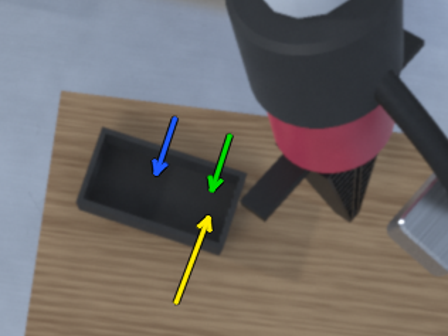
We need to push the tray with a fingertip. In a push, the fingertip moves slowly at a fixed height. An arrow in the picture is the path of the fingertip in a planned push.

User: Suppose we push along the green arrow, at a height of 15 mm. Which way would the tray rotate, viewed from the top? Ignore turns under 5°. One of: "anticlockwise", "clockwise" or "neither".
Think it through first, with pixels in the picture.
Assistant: The push goes from (229, 135) to (212, 189).
In the picture, it goes mostly down.
The center of mass is at (161, 193).
The push's line passes right of the center of mass.
Pushing down, right of the center of mass, turns it clockwise.
Answer: clockwise
